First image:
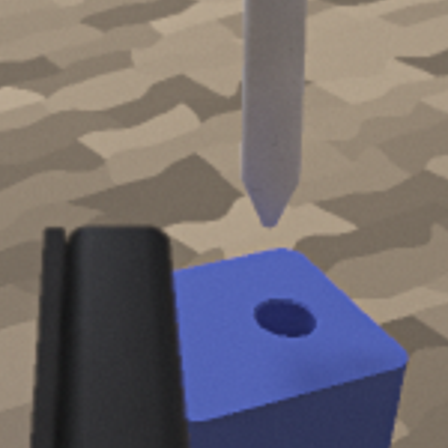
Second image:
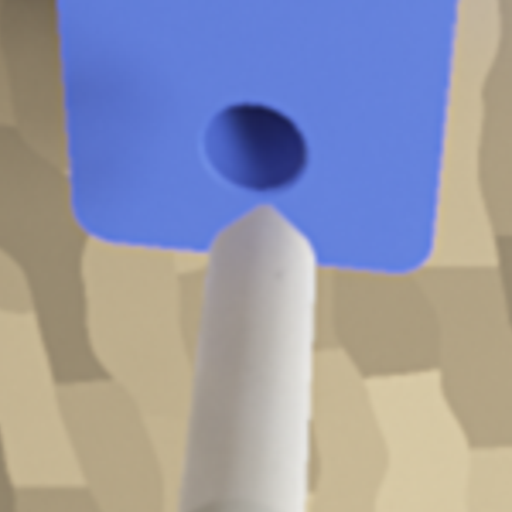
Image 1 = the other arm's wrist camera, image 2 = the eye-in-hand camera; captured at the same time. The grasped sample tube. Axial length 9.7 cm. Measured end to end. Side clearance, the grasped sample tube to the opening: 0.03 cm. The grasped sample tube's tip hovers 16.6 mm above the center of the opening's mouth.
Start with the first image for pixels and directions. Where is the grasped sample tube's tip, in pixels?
[269, 224]

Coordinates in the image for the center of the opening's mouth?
[286, 317]

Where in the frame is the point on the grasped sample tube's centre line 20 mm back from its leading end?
[272, 108]

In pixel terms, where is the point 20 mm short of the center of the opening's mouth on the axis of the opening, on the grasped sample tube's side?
[302, 211]

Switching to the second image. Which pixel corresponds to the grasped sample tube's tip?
[265, 215]

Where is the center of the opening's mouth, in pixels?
[253, 150]

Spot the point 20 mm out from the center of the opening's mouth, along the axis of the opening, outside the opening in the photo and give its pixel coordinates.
[226, 266]

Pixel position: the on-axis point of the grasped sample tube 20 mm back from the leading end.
[255, 336]

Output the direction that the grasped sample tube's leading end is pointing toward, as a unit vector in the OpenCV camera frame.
[-0.11, -0.65, 0.75]

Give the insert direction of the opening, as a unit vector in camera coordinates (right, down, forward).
[-0.02, -0.69, 0.72]

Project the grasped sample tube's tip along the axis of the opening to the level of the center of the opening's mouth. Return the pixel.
[285, 120]

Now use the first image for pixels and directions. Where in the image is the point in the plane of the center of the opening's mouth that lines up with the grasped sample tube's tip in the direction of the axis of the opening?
[256, 311]

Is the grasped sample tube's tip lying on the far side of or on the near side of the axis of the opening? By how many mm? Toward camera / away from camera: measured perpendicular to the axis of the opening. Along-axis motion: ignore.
0.3 mm to the far side

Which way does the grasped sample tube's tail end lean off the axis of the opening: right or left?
left

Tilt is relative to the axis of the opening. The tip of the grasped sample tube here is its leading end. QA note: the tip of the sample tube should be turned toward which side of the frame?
Left

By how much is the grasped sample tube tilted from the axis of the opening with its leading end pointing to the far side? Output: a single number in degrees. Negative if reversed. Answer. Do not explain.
-1

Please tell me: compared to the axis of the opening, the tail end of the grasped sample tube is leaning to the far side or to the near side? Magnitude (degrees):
1° to the far side

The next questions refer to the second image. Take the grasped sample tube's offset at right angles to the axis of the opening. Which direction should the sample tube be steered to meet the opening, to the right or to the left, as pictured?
It should be steered to the left.

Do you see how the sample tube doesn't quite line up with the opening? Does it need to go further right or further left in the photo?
It needs to go further left.
